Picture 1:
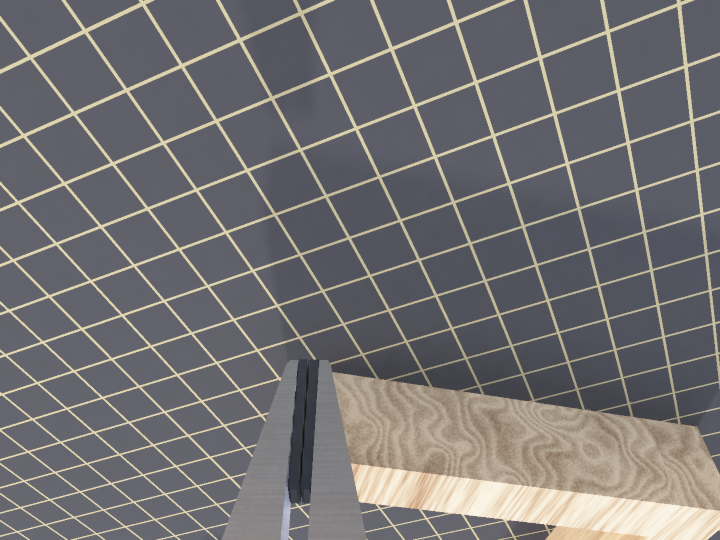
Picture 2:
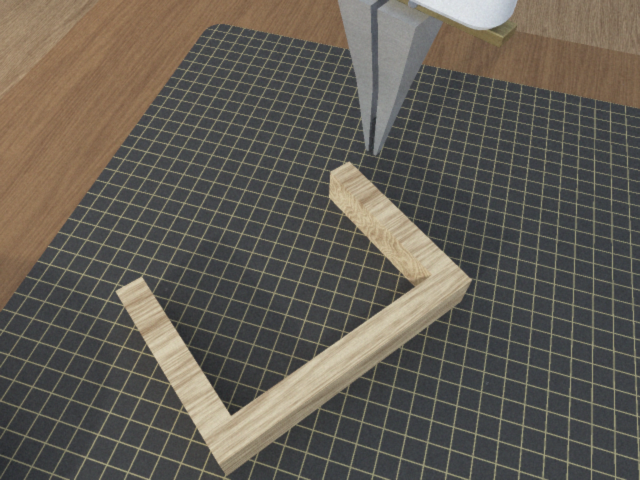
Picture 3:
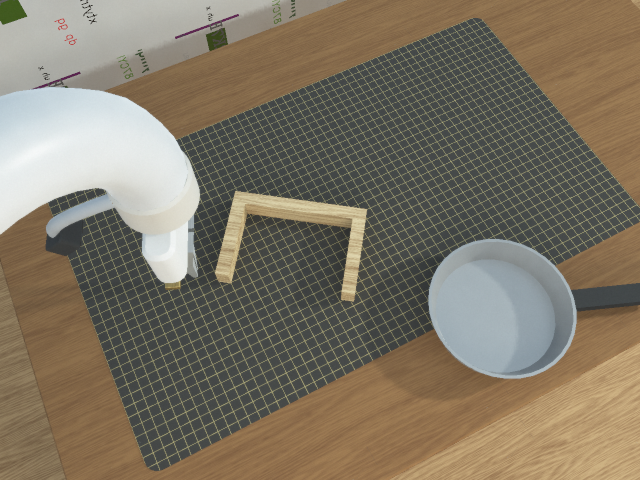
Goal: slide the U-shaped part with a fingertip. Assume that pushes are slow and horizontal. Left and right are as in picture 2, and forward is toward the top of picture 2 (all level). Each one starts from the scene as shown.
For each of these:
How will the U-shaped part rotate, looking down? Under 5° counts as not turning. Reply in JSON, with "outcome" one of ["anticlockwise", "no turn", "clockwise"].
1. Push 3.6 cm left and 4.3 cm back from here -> {"outcome": "anticlockwise"}
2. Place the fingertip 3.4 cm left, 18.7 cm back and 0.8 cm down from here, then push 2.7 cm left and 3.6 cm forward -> {"outcome": "clockwise"}
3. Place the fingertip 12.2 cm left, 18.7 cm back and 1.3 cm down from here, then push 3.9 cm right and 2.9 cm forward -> {"outcome": "no turn"}
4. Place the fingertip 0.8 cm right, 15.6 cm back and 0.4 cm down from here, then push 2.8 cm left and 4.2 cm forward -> {"outcome": "anticlockwise"}
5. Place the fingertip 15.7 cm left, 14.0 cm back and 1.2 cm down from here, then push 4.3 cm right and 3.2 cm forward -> {"outcome": "clockwise"}
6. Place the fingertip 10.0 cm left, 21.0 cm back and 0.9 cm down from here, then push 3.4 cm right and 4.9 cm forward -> {"outcome": "no turn"}
